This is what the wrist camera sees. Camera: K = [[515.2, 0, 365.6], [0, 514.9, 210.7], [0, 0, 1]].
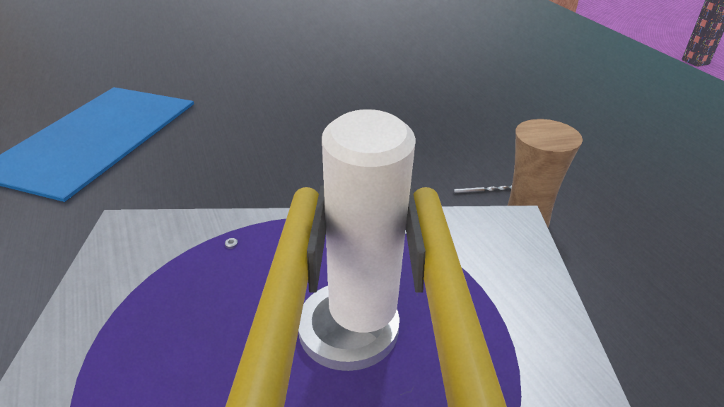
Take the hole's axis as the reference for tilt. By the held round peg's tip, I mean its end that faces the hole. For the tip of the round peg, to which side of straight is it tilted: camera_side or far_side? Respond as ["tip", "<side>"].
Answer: ["tip", "far_side"]
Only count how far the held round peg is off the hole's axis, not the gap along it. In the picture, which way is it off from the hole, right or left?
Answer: right
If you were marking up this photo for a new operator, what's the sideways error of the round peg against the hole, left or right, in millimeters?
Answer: Right, 4 mm
